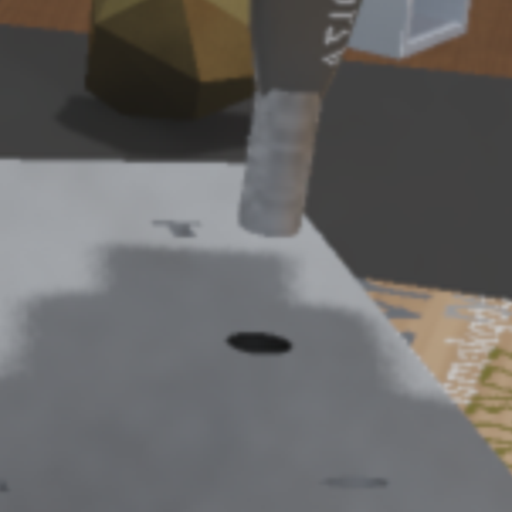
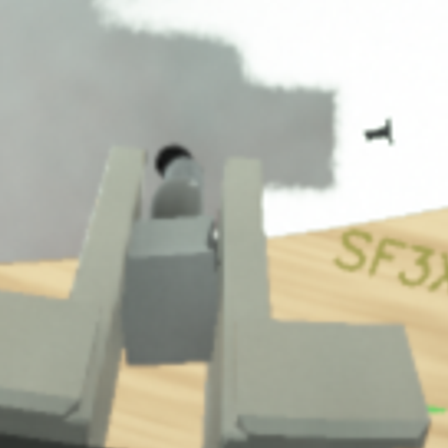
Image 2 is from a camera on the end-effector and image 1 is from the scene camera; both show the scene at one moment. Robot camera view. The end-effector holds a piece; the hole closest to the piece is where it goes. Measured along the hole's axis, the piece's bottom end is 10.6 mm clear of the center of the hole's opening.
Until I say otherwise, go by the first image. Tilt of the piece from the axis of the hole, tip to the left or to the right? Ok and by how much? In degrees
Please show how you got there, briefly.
Tip at (268, 227)
20 mm back along its center line: (301, 14)
If it were straight, that would be at (289, 12)
The difference has a component of 12.6 px to the right
At about 11.35 px/mm, that's 12.6 / 11.35 = 1.1 mm
Its rear end leans asin(1.1 / 20) = 3° that way, so its tip points to the left
=> 3 degrees left
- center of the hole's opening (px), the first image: (259, 343)
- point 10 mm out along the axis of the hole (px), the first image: (269, 238)
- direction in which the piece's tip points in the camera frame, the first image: [-0.13, 0.93, 0.34]
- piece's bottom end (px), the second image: (184, 175)
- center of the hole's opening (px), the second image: (173, 163)
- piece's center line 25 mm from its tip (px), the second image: (179, 222)
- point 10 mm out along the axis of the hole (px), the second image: (173, 174)
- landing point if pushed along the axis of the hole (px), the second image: (184, 163)
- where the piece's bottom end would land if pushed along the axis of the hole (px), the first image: (257, 337)
